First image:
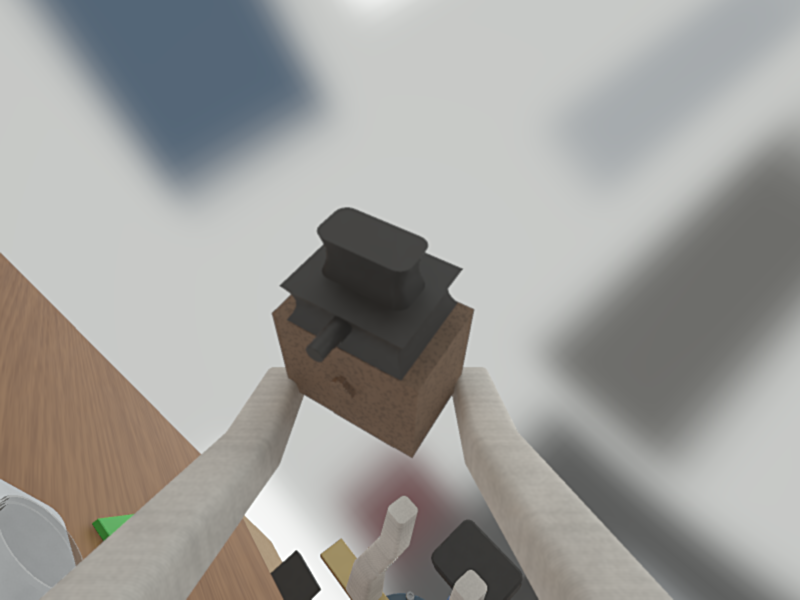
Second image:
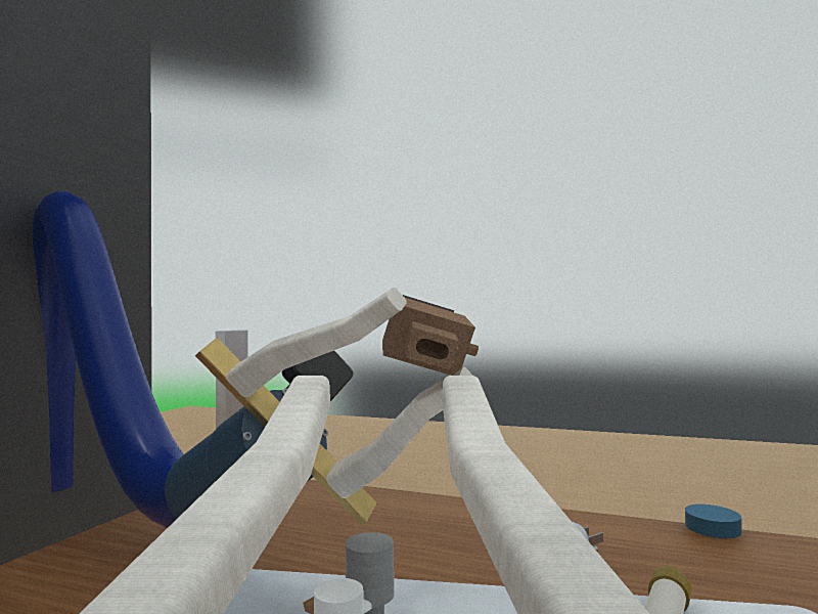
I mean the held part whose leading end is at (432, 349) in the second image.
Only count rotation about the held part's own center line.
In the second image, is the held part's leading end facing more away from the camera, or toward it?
toward
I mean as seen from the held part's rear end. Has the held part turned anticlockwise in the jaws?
no
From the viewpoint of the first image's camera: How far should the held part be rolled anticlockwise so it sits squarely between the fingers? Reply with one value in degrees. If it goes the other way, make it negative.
+31
